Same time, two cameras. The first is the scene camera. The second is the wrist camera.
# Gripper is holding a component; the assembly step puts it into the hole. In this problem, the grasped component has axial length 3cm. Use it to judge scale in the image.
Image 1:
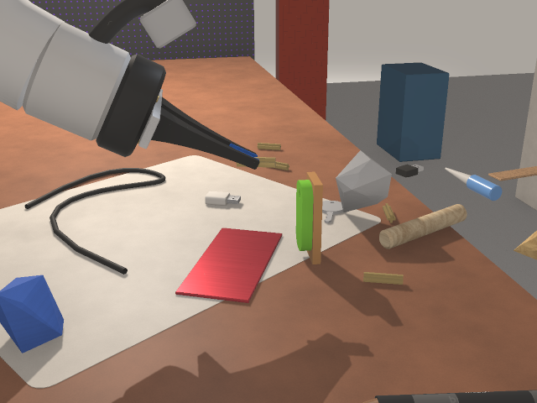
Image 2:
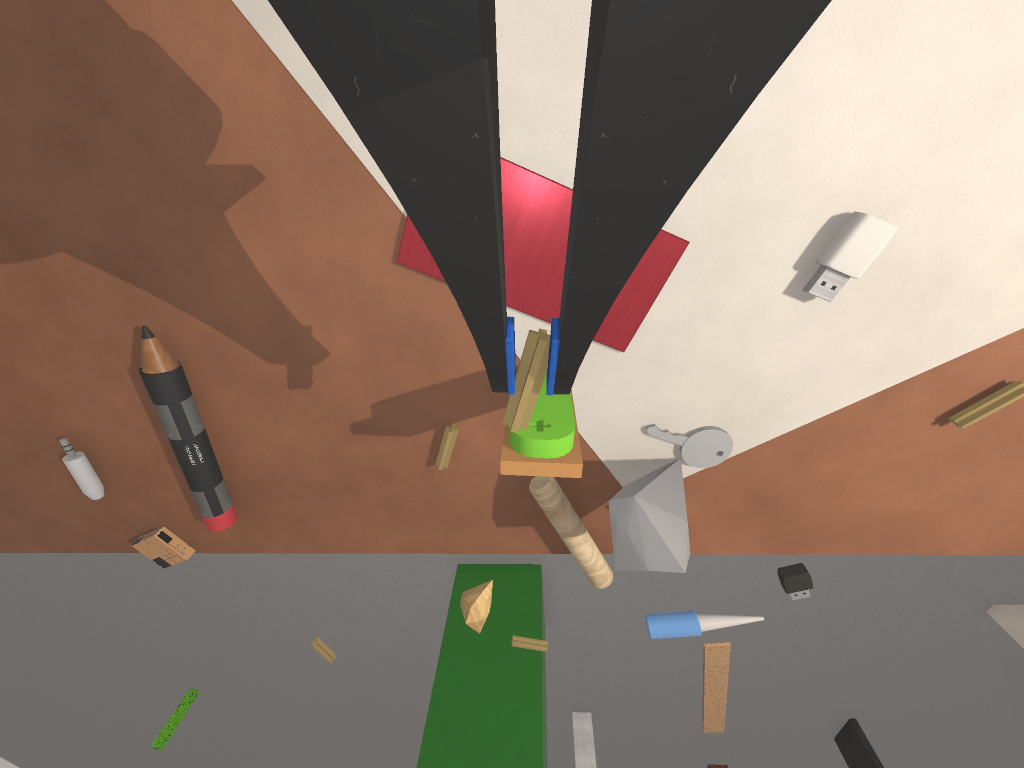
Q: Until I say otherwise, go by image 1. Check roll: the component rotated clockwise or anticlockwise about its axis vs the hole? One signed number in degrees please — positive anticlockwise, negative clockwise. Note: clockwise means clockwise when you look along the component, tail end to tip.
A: 0
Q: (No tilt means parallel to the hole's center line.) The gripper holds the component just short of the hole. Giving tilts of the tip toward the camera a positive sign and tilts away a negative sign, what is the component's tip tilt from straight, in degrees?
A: +13°
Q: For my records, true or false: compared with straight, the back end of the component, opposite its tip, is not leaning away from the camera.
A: False
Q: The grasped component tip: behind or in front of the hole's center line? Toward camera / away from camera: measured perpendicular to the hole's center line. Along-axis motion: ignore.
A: In front
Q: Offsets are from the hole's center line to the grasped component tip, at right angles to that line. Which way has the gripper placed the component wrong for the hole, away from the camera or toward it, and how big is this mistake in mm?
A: Toward the camera, 18 mm.
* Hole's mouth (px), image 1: (299, 193)
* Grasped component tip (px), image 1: (275, 162)
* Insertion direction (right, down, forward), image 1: [0.99, -0.06, 0.13]
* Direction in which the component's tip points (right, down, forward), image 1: [0.99, 0.04, -0.10]
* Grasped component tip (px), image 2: (514, 424)
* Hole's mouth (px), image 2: (539, 425)
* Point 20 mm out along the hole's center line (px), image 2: (542, 380)
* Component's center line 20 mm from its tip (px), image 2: (532, 367)
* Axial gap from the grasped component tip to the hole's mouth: 21 mm
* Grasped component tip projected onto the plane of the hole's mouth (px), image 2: (514, 477)
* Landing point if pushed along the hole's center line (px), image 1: (302, 161)
